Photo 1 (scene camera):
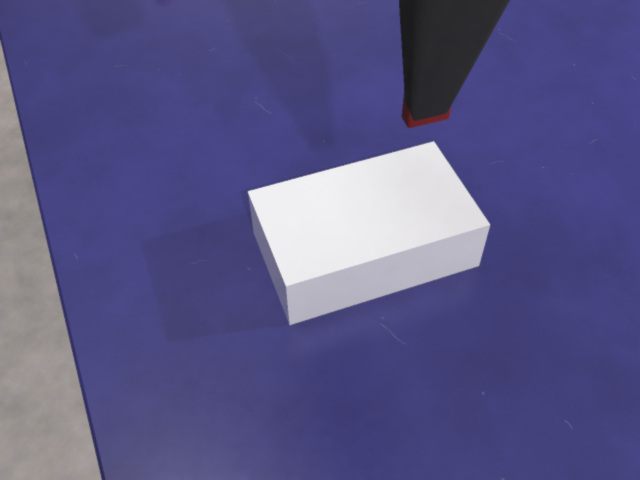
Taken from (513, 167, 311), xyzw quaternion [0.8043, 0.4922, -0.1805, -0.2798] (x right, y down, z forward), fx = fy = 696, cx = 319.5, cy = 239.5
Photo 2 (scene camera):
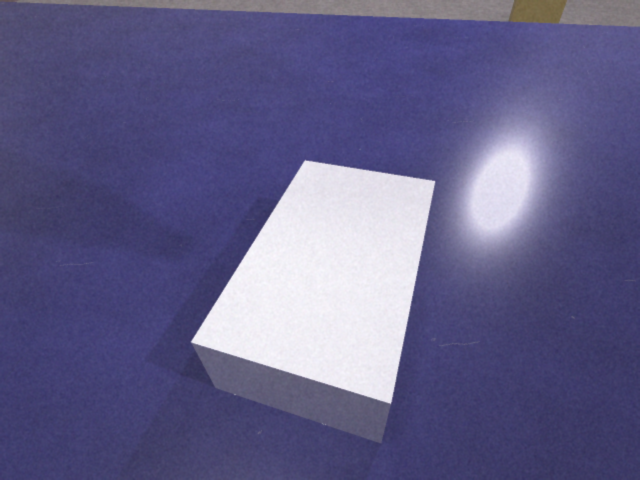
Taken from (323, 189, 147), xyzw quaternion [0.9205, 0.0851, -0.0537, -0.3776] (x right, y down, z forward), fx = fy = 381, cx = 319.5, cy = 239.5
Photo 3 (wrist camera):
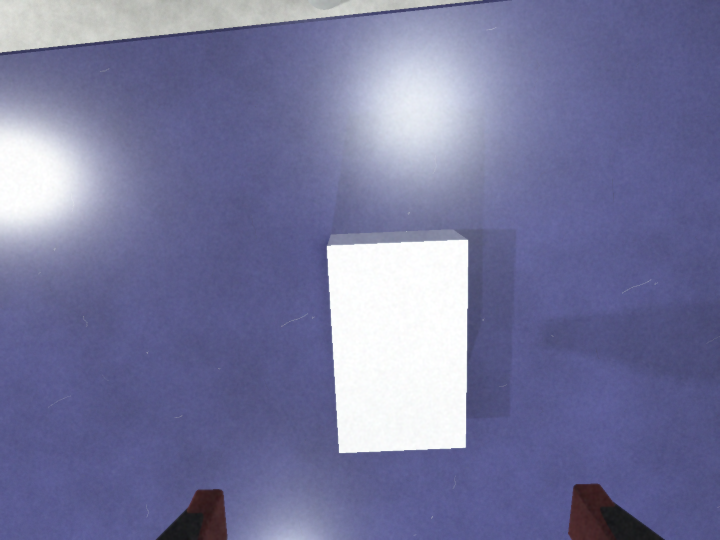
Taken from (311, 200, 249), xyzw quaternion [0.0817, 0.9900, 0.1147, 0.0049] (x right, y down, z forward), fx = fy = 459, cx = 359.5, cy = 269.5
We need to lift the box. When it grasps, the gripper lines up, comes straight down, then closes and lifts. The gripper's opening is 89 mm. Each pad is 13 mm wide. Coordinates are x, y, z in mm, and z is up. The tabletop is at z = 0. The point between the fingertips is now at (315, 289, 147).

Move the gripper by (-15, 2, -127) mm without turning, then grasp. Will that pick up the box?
Yes

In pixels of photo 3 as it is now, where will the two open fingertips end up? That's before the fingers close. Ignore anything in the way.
(320, 332) and (488, 330)

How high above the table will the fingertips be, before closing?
20 mm

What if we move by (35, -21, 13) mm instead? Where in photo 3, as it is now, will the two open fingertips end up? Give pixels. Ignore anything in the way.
(36, 502) and (436, 496)

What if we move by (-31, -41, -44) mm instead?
(325, 298) and (594, 294)
